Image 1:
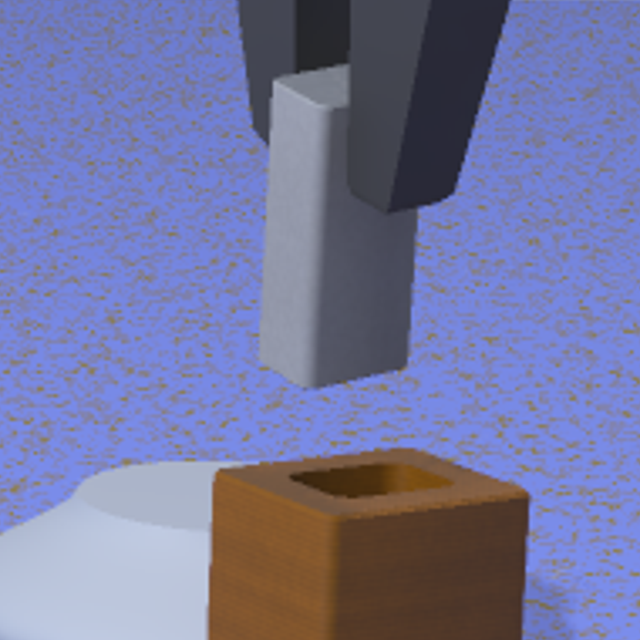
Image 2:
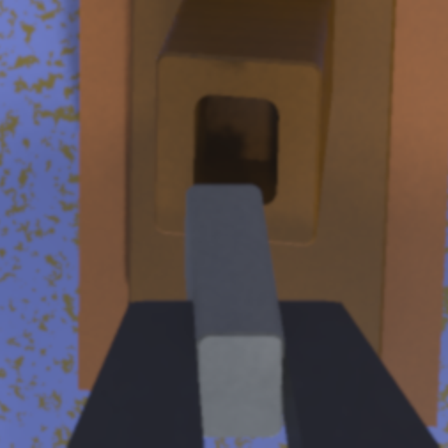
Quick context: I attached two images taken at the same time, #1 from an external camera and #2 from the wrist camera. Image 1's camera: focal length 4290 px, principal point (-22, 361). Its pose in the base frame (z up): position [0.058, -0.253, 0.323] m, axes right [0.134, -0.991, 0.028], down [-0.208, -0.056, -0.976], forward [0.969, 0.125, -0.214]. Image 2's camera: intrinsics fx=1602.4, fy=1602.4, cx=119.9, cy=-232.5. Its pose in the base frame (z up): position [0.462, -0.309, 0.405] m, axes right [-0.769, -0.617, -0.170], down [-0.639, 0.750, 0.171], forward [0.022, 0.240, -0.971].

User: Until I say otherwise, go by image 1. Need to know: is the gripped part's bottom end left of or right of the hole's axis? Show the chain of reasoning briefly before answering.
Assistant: Tip at (332, 363), hole at (371, 479)
Gap along the axis ≈ 10.9 mm
Pushed straight in, it lands at (327, 484)
Its miss has a component of 43.9 px left
Scale that way ≈ 11.38 px/mm
Offset = 43.9 / 11.38 = 3.9 mm
Answer: Left

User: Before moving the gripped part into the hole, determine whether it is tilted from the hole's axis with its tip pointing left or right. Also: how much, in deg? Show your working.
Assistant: Tip at (332, 363)
20 mm back along its center line: (345, 150)
If it were straight, that would be at (343, 137)
The difference has a component of 3.2 px right
At about 11.67 px/mm, that's 3.2 / 11.67 = 0.3 mm
Its tail end leans asin(0.3 / 20) = 1° that way, so its tip points left
Answer: Left, 1°

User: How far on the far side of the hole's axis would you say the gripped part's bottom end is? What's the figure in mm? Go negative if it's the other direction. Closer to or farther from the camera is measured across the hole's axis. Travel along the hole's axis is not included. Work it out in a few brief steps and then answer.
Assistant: Image 1: tip at (332, 363), hole at (371, 479)
Image 2: tip at (222, 230), hole at (235, 150)
Let g be the gap along the axis, d the offset away from image 1's camera, and s the offset to the right in image 1
s ≈ -3.9 mm
In image 1 it looks 10.0 mm out along the axis: 0.97 g + 0.24 d = 10.0
In image 2 it looks 0.7 mm across the axis (right is positive): -0.91 d + 0.41 s = 0.7
Solving: g = 10.9 mm, d = -2.5 mm
Answer: -2.5

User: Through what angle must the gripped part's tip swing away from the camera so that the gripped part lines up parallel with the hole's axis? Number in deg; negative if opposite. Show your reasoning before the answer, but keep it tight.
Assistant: If it were straight, the gripped part would be seen about 78° from end-on
It's seen about 66° from end-on
Its tail end leans 78 - 66 = 12° closer to the camera, so its tip points farther from the camera
Answer: -12

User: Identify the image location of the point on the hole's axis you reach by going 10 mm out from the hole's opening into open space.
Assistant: (376, 369)

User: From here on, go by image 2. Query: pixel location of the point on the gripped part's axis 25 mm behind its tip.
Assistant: (239, 379)

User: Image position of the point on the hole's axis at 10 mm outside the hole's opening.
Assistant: (226, 187)

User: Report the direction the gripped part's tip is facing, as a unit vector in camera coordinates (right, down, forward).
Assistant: [0.00, -0.28, 0.96]

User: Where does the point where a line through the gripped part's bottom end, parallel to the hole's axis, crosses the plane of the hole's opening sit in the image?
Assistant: (232, 187)
